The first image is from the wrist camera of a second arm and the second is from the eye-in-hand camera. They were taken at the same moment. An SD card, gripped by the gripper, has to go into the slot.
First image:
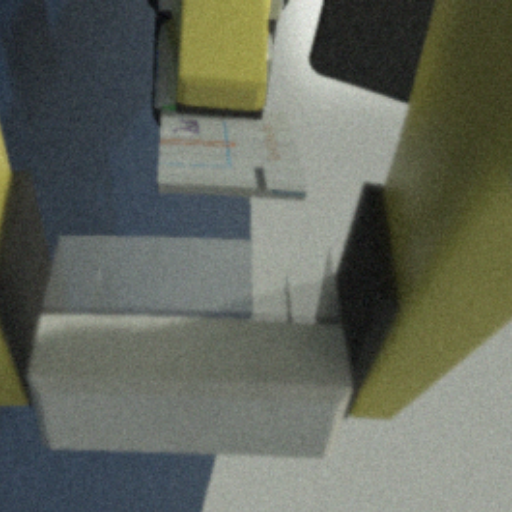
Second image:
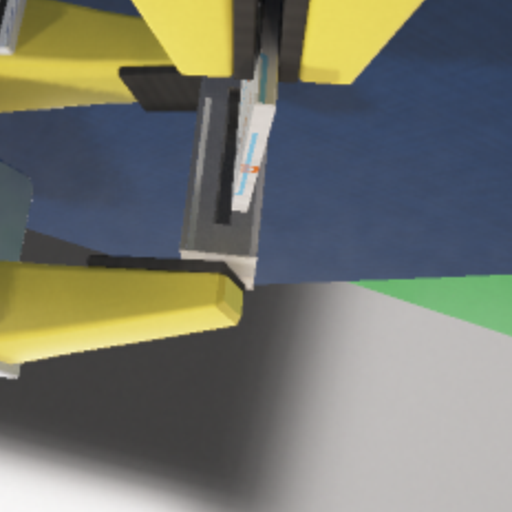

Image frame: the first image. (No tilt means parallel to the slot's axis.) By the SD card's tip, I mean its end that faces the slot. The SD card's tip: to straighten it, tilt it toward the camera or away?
Away, by 4°.
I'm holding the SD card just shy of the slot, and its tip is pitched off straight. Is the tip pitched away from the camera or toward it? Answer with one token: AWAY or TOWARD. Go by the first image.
TOWARD
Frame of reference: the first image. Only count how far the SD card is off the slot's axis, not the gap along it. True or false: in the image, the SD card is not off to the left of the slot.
True
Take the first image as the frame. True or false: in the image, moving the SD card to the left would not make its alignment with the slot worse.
True
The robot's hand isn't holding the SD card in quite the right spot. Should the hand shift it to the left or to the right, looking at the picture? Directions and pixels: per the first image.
It should shift it to the left.
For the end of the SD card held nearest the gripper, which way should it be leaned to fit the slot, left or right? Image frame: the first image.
right
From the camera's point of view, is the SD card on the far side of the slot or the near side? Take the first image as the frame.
The far side
